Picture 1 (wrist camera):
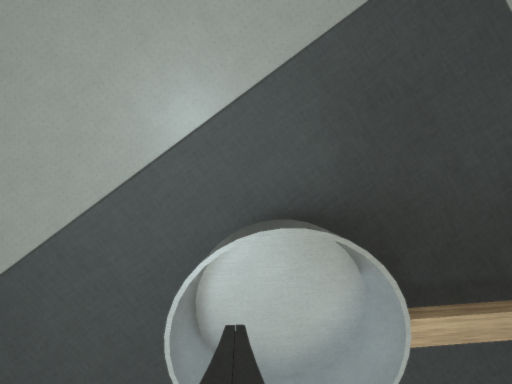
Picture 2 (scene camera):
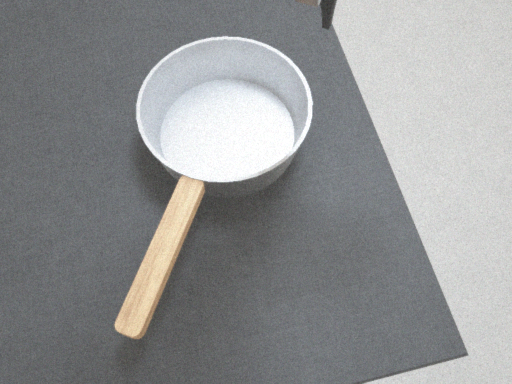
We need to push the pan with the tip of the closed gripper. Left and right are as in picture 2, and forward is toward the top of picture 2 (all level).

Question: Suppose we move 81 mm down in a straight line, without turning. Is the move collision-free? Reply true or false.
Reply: true
